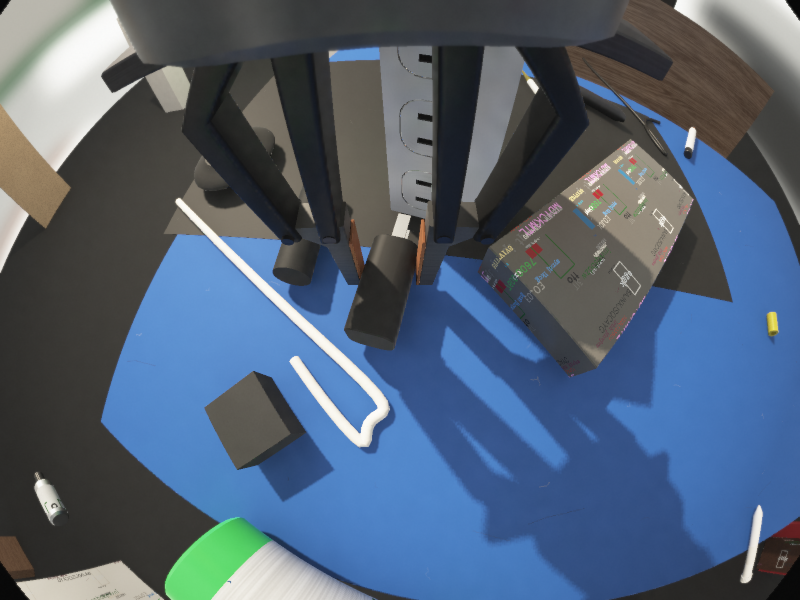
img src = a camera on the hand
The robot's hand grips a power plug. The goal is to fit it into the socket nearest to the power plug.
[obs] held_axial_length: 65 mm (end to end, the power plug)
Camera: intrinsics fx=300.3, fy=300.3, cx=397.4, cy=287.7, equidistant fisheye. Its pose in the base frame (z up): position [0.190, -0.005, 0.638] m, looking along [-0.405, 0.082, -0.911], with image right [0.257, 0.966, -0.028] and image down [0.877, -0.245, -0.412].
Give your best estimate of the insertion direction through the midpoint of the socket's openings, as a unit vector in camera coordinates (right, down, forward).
[0.33, -0.86, 0.38]
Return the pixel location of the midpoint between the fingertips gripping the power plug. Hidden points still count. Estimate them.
(390, 275)
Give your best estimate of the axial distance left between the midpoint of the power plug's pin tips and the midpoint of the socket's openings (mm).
13
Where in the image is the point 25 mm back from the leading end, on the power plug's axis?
(392, 262)
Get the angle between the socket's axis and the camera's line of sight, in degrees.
49
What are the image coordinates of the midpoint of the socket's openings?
(423, 192)
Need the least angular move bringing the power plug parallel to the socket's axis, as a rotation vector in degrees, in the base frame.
[0, 0, -5]
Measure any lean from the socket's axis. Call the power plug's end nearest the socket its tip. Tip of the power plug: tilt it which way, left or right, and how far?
5° to the right
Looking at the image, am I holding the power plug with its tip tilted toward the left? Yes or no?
Yes
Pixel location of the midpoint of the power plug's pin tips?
(404, 222)
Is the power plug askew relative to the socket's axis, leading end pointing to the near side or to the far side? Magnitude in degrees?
1° to the far side
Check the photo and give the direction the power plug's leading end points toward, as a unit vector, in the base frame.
[-0.87, 0.49, 0.00]
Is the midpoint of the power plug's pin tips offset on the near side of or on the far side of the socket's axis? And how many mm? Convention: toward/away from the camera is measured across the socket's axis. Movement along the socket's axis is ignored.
13 mm to the far side
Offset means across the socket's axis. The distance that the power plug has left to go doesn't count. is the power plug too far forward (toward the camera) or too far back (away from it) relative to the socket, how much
too far back, 13 mm
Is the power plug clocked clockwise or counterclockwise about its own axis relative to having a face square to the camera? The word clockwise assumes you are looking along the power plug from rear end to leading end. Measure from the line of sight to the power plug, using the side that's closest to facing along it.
counterclockwise
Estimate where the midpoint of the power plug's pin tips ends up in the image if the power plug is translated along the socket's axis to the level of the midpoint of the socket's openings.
(412, 203)
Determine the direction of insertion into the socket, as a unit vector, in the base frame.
[-0.83, 0.56, 0.00]
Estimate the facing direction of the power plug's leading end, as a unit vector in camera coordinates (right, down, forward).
[0.24, -0.89, 0.39]
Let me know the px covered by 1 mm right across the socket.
2.0
